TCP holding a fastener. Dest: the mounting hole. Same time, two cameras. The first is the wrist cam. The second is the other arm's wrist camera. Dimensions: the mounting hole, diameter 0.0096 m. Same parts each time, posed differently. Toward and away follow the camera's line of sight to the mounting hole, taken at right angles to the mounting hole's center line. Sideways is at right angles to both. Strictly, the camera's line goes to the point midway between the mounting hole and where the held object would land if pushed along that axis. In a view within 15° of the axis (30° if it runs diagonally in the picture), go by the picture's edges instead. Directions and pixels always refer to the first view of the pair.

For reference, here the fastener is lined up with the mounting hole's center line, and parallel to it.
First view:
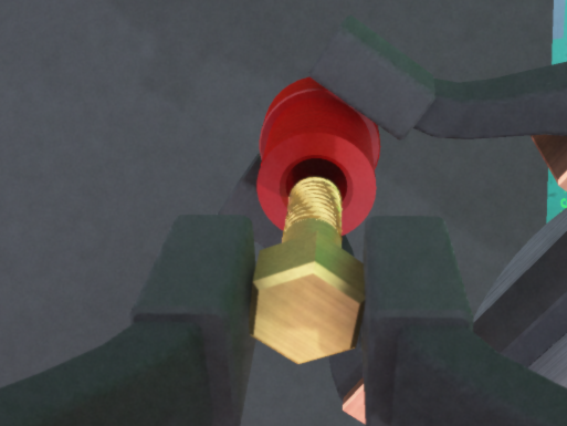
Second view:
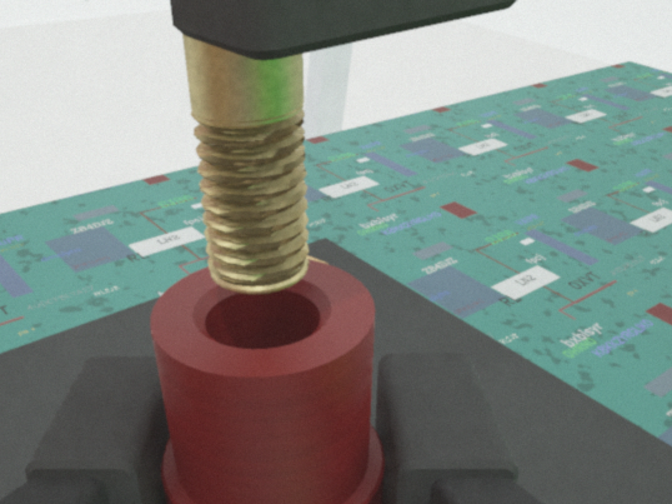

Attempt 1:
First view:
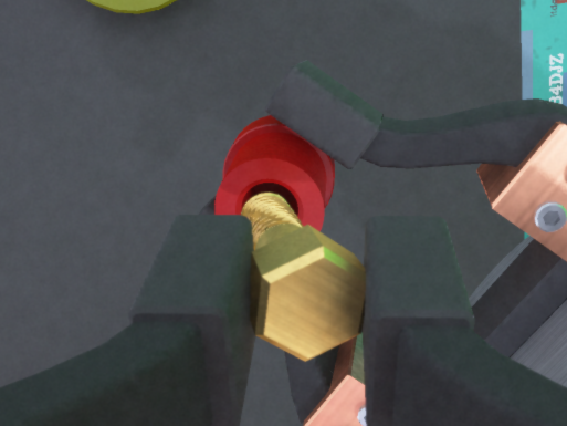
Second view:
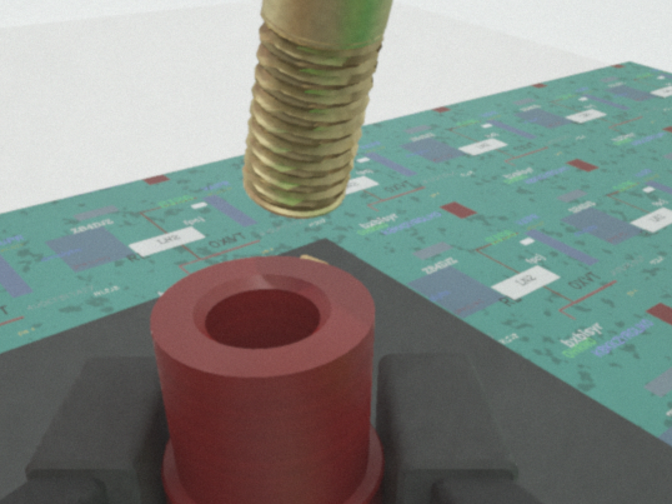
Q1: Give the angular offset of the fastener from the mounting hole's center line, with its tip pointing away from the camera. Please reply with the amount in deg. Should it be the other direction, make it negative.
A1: 6

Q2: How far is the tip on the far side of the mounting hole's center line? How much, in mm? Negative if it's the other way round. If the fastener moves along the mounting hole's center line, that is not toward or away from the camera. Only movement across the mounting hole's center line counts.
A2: -3.2

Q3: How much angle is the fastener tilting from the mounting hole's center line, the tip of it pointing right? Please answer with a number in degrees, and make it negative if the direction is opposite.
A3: -16
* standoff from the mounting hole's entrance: 9.8 mm

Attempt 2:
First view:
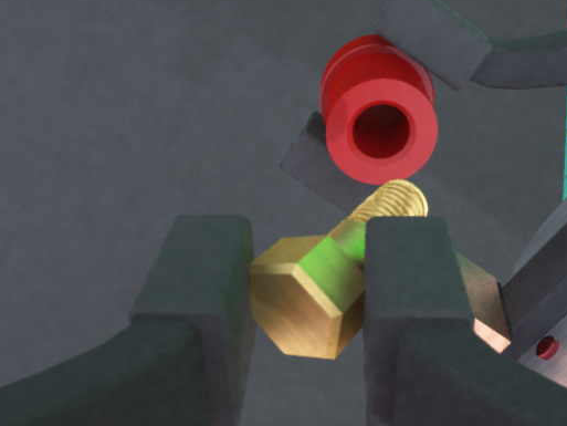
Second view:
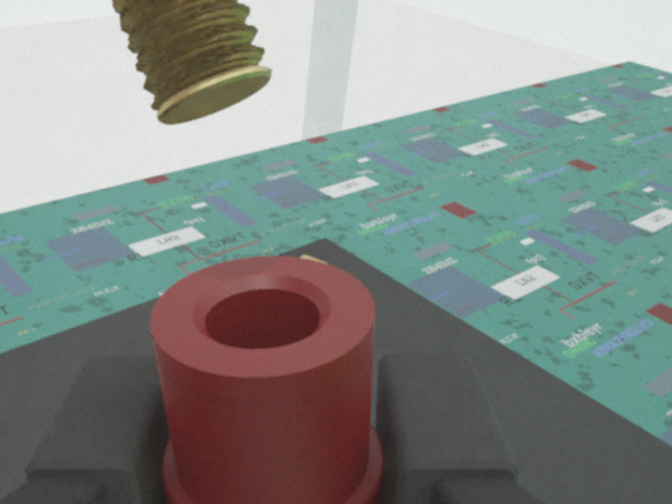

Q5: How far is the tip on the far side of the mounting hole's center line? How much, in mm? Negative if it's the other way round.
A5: 4.0

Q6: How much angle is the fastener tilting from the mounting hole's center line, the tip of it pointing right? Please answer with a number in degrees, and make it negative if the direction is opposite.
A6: 31

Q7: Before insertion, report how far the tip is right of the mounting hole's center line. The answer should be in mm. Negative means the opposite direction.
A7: 1.6
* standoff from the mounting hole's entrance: 17.9 mm

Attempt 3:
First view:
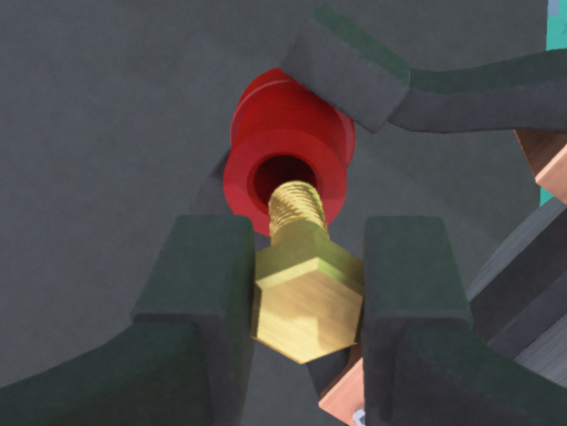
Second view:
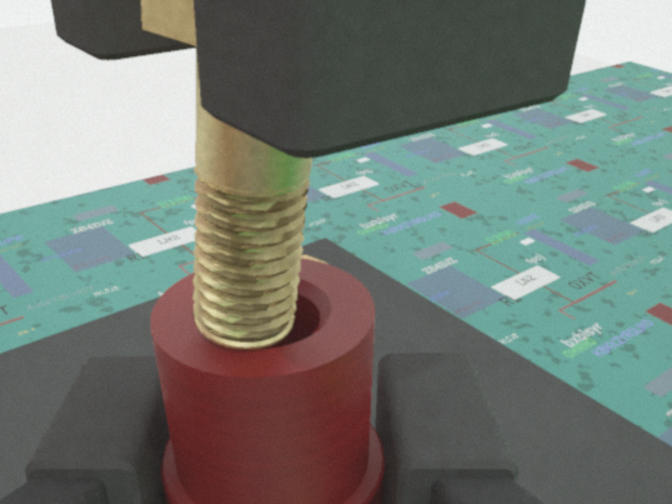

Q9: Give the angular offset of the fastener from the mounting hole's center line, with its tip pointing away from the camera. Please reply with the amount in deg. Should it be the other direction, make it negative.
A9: 5

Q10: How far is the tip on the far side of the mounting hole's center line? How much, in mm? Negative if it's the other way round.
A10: 2.3

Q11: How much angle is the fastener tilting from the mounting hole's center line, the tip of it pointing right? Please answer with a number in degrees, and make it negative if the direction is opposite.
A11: -6

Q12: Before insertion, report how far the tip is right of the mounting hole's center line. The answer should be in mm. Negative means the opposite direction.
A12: 1.9
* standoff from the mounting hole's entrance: 0.7 mm

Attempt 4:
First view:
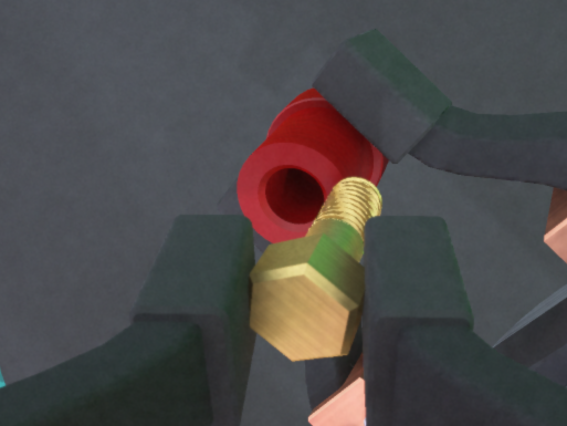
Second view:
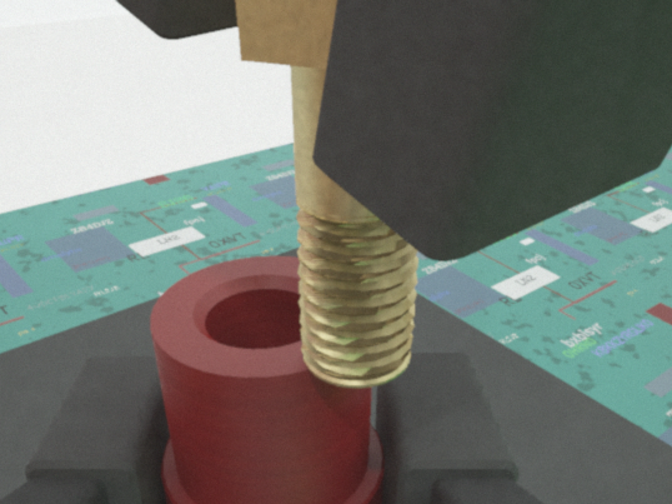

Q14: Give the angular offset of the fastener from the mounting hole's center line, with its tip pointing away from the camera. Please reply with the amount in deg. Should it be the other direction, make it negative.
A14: -1

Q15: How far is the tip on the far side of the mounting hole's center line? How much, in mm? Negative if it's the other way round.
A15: -6.0

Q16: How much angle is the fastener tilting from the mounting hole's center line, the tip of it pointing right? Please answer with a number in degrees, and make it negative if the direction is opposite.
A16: -1

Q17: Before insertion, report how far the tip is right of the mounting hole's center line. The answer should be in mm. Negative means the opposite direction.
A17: 8.2
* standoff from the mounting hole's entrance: 0.2 mm

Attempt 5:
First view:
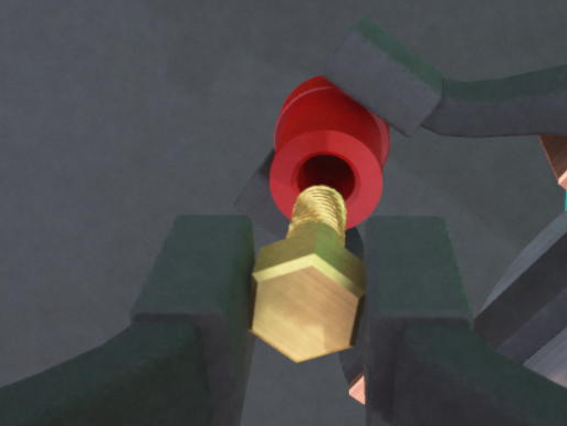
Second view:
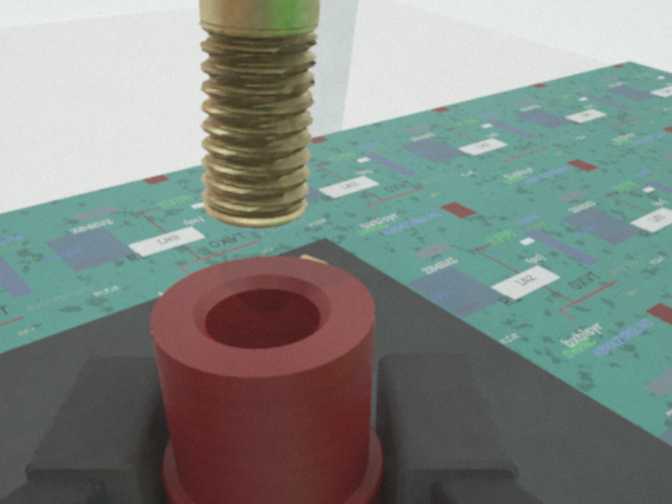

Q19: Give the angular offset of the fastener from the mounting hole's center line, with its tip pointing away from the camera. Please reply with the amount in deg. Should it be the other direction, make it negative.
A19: 5

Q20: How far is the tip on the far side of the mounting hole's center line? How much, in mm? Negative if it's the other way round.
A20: -0.1

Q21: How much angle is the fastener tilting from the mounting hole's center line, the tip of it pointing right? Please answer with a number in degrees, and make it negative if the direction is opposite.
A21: 0

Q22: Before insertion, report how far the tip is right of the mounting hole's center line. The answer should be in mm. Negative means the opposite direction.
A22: -0.2
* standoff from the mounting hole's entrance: 8.7 mm
